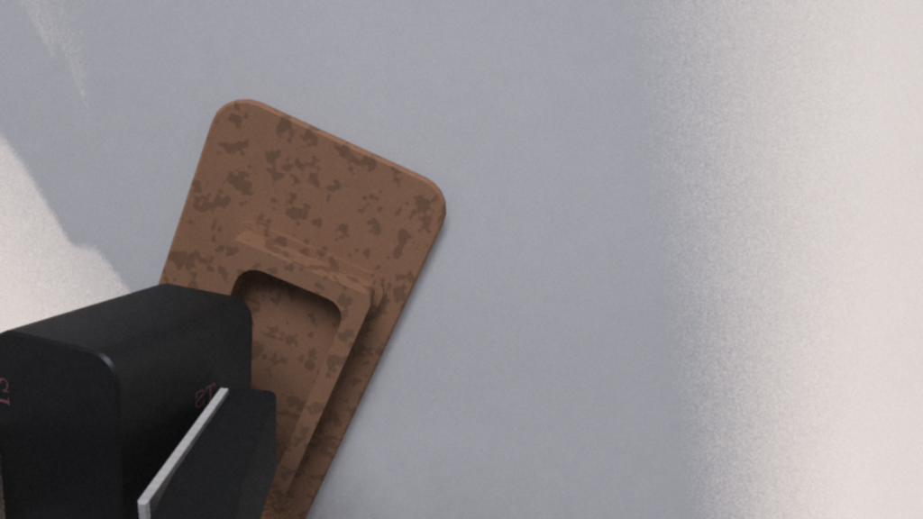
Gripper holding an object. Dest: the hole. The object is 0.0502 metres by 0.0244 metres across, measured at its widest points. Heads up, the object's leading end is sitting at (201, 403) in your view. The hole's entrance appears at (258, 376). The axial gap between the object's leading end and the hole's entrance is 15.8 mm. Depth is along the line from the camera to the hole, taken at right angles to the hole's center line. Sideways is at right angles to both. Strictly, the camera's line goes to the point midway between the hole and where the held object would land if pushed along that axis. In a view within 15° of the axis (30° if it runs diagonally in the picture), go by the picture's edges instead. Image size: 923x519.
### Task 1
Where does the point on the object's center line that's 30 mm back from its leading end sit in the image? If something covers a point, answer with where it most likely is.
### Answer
(78, 477)
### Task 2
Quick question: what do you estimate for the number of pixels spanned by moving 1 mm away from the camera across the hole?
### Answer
3.7
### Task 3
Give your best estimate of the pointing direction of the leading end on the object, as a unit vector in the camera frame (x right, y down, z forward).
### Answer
[0.27, -0.18, 0.94]
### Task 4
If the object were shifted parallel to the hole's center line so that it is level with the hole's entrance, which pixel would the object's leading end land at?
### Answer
(228, 367)
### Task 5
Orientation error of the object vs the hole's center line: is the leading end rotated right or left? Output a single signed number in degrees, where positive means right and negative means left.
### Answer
17
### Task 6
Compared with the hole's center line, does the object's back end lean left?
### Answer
yes
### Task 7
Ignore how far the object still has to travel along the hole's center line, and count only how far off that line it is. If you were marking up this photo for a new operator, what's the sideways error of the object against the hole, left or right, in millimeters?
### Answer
Left, 7.0 mm
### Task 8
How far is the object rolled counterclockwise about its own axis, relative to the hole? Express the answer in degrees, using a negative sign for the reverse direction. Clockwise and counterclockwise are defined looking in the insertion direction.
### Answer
20
